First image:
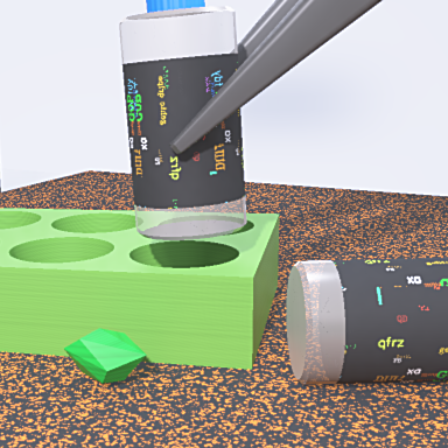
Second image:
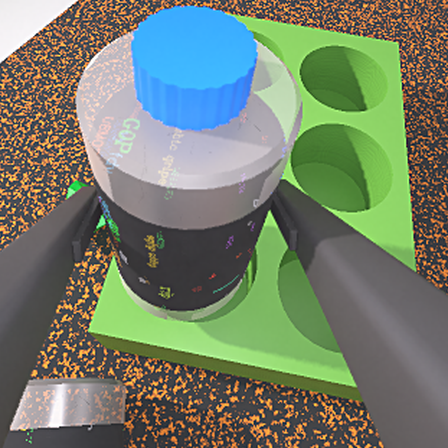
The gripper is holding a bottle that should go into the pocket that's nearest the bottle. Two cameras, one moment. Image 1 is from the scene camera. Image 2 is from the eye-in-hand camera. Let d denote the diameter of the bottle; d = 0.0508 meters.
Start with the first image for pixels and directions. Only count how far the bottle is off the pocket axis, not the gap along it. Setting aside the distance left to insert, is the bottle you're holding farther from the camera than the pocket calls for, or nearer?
Nearer

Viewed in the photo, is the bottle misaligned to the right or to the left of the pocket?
Right

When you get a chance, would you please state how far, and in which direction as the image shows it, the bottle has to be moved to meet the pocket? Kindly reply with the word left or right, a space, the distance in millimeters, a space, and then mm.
left 4 mm

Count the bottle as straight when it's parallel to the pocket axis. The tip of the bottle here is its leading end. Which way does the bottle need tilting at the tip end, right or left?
Left

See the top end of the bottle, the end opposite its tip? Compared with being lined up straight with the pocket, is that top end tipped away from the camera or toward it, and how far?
Away from the camera, 2.3 degrees.
